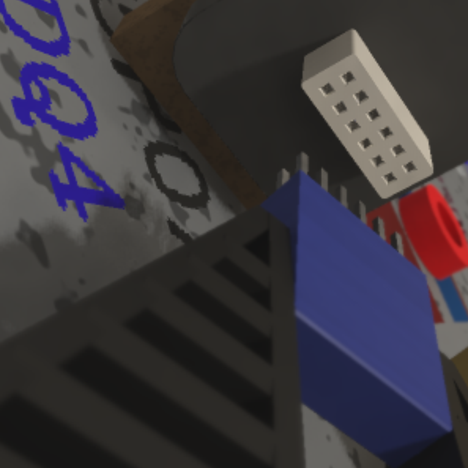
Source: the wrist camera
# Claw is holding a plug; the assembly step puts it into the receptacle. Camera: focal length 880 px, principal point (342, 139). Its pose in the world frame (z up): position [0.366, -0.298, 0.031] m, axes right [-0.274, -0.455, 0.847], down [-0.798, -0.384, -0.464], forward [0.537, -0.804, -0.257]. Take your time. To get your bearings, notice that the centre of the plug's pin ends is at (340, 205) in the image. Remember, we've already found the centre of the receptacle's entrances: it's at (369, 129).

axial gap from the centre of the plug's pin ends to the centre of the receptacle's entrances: 16.1 mm
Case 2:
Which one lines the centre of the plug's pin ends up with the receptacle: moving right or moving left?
right
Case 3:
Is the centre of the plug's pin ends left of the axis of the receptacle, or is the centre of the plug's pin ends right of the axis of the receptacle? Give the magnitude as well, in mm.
4.2 mm left
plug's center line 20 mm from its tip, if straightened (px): (340, 303)
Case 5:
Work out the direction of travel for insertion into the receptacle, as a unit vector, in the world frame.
[0.86, -0.52, 0.00]
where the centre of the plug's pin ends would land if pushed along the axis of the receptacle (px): (340, 145)
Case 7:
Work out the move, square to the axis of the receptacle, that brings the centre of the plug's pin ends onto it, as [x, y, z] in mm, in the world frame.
[0.0, 0.0, 4.9]
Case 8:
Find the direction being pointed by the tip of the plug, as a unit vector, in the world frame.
[0.86, -0.52, -0.03]
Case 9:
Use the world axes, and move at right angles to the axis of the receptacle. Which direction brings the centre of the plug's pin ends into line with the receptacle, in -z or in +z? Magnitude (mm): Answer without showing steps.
4.9 mm +z
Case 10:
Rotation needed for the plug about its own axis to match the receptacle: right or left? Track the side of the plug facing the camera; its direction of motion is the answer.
right
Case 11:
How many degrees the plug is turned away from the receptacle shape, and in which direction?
13° counterclockwise
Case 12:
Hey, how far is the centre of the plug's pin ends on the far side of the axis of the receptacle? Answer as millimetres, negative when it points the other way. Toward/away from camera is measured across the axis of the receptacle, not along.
2.5
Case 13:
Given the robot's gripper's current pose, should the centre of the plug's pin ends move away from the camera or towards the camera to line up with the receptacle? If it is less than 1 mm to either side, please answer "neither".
towards
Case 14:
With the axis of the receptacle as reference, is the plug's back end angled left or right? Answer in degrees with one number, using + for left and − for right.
-1
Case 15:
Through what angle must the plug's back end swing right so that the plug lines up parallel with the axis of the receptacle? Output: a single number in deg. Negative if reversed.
-1
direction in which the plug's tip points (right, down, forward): [-0.02, -0.47, 0.88]
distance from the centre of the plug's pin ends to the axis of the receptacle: 4.9 mm
